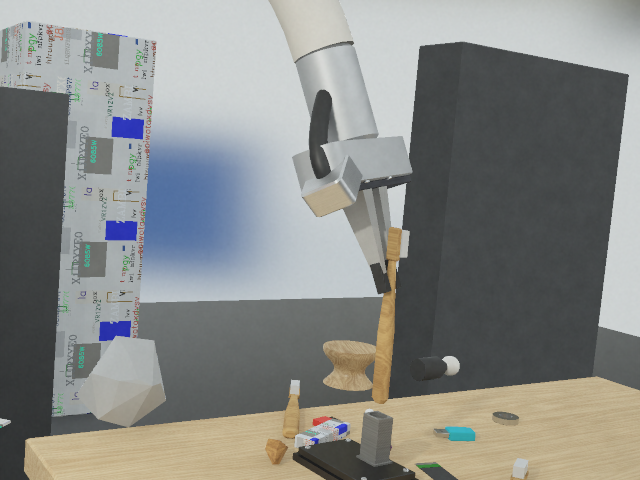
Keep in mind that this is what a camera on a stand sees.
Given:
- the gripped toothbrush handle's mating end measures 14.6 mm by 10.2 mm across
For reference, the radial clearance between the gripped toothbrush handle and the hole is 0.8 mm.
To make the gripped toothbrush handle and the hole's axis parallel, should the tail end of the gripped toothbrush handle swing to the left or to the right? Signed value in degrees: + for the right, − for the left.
0
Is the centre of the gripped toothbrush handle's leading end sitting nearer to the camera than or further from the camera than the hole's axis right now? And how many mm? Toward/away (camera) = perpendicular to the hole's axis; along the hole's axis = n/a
Unclear from this view: probably between 3.0 mm nearer and 9.0 mm further. A closer look or another angle would help.
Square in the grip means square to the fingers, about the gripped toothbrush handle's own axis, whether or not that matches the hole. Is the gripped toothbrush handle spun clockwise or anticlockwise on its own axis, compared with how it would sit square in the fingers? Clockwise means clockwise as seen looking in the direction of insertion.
clockwise
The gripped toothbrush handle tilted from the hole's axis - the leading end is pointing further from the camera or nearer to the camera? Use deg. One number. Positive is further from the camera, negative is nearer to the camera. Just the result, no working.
0
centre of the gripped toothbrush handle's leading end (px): (379,402)
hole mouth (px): (378,415)
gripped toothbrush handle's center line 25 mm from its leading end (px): (382,371)
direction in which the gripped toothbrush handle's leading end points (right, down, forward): [-0.08, 0.99, 0.11]
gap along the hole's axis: 10.5 mm
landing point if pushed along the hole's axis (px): (378,415)
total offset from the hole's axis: 0.5 mm
